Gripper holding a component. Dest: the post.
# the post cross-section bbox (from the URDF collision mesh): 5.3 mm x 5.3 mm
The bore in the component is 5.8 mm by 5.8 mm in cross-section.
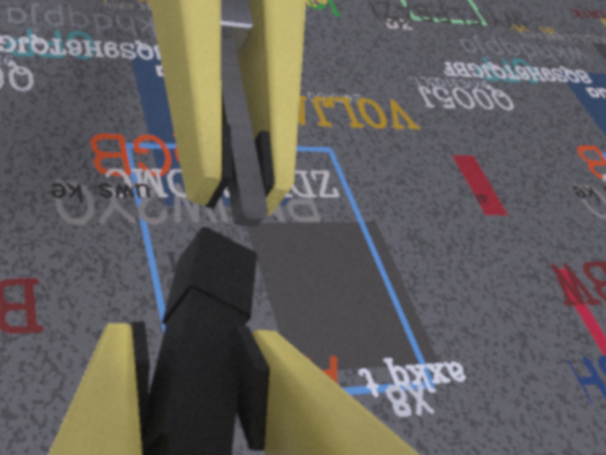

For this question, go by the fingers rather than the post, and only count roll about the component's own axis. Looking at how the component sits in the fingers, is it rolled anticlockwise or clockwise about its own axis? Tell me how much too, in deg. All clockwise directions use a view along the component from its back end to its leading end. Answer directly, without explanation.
clockwise, 21.9°
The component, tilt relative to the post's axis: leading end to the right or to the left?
right
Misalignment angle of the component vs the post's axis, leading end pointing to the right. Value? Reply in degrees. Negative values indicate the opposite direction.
10.5
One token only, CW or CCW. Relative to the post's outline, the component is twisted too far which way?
CW
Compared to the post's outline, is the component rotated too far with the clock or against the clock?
with
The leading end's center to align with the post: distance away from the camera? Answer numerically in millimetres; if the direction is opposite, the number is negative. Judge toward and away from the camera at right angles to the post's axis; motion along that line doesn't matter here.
3
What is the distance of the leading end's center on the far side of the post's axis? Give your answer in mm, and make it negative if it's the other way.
-3
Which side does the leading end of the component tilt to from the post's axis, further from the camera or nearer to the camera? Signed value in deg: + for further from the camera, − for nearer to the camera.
23.8
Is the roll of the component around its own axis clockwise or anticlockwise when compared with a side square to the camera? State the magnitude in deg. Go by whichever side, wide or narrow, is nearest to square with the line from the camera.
clockwise, 20.6°
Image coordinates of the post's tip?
[251, 222]
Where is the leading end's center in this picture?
[216, 257]
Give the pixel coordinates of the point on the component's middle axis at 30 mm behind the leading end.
[194, 382]
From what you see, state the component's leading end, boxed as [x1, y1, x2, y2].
[175, 224, 259, 290]
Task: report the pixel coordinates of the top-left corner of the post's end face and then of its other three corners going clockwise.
[246, 217], [262, 219], [256, 227], [241, 226]
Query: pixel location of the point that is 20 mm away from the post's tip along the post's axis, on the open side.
[268, 316]
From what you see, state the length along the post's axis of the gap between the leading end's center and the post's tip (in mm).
8 mm
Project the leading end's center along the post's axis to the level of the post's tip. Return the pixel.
[211, 220]
